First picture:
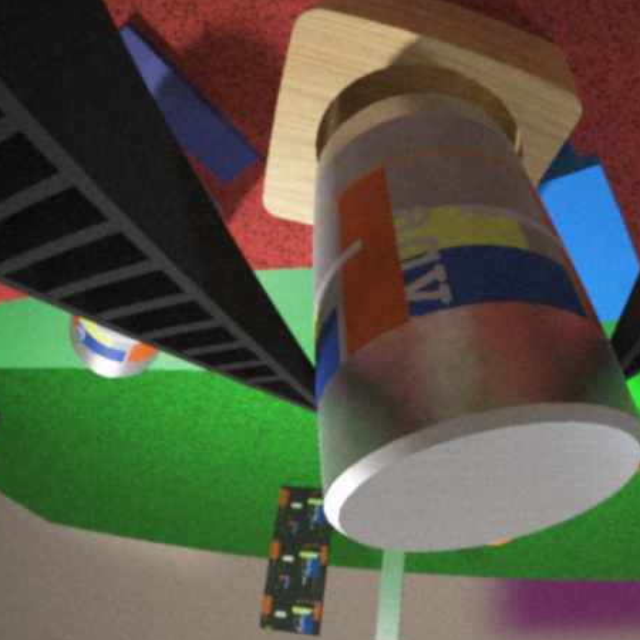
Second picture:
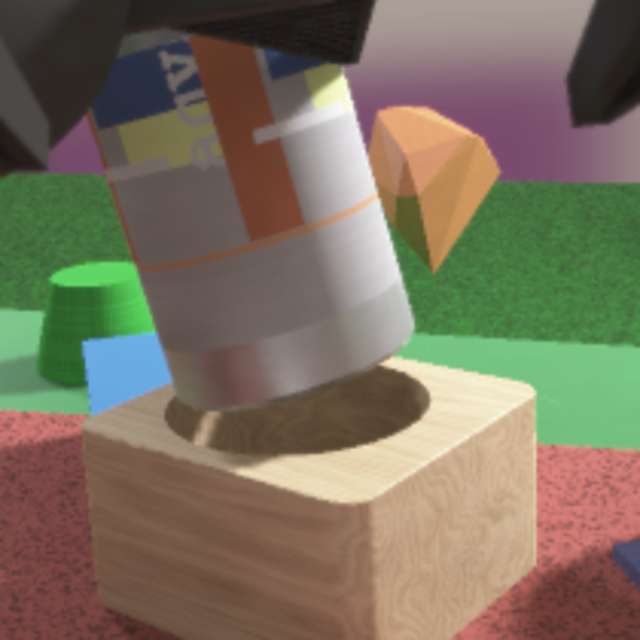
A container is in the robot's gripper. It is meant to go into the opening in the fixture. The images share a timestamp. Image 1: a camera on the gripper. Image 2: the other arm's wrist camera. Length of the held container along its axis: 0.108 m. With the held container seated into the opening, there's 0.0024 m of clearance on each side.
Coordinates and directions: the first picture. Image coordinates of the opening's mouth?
(417, 157)
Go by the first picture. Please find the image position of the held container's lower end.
(415, 179)
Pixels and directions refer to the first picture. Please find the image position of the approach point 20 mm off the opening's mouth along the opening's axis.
(409, 191)
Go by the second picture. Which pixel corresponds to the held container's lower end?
(297, 365)
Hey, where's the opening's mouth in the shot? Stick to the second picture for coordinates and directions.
(297, 402)
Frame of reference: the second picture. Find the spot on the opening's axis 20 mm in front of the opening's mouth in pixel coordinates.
(293, 327)
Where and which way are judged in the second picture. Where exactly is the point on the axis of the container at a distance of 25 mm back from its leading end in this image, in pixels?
(270, 273)
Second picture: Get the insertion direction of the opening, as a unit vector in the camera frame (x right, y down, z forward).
[0.05, 0.97, 0.24]
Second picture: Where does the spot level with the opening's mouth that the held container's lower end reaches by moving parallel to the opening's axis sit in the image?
(299, 398)
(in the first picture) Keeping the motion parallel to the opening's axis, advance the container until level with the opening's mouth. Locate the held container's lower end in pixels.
(418, 165)
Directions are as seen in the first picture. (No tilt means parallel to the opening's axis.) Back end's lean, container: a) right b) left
a
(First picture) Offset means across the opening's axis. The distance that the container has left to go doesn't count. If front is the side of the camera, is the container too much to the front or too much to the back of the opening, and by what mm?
Too much to the back, 2.8 mm.
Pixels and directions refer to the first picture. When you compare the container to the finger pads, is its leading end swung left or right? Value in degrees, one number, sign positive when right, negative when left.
-7
